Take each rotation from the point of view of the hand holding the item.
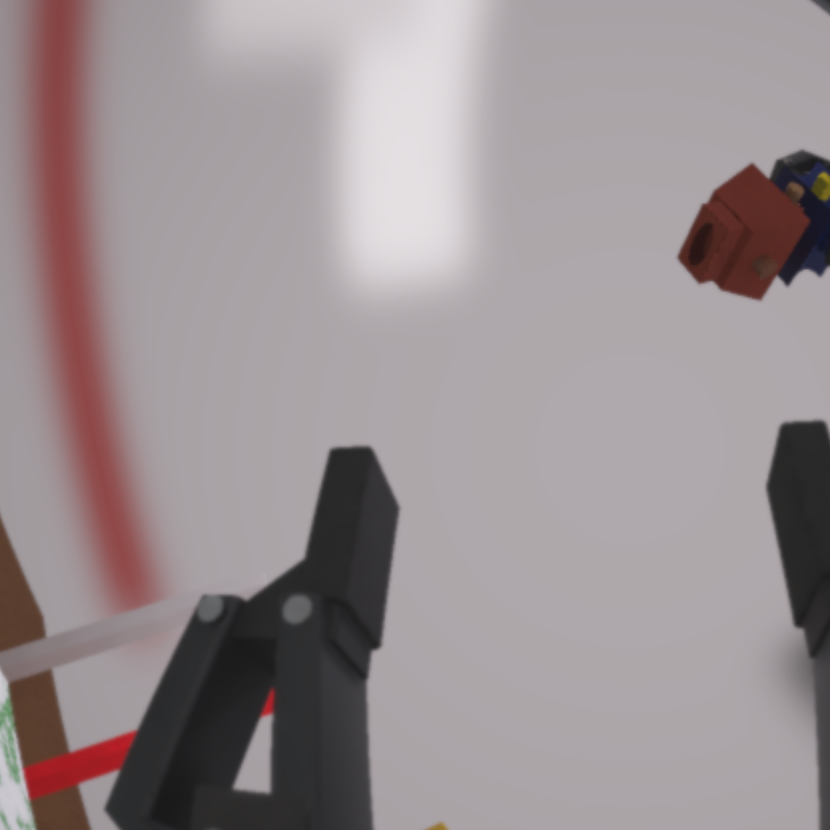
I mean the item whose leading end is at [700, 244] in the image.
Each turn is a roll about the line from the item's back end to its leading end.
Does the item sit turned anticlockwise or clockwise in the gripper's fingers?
Anticlockwise

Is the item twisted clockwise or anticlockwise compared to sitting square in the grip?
Anticlockwise
